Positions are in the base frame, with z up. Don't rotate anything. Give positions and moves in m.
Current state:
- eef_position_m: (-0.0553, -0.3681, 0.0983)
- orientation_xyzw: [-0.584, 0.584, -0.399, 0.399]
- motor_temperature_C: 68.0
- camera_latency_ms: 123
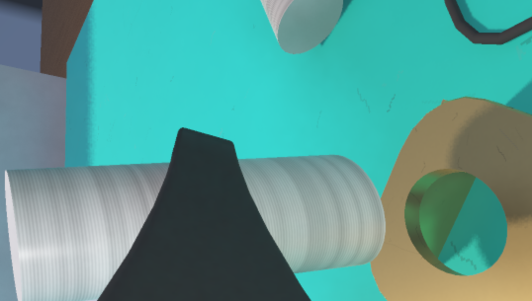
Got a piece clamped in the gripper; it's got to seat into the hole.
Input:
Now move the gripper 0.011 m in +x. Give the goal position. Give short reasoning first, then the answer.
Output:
Now at (-0.0553, -0.3681, 0.0983)
Move by (0.0110, 0.0000, 0.0000)
x: -0.0553 + 0.0110 = -0.0443
y: -0.3681 + 0.0000 = -0.3681
z: 0.0983 + 0.0000 = 0.0983
So: (-0.0443, -0.3681, 0.0983)
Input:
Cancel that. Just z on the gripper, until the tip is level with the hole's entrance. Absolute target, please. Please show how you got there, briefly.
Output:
Now at (-0.0553, -0.3681, 0.0983)
Move by (0.0000, 0.0000, -0.0260)
x: -0.0553 + 0.0000 = -0.0553
y: -0.3681 + 0.0000 = -0.3681
z: 0.0983 - 0.0260 = 0.0723
So: (-0.0553, -0.3681, 0.0723)
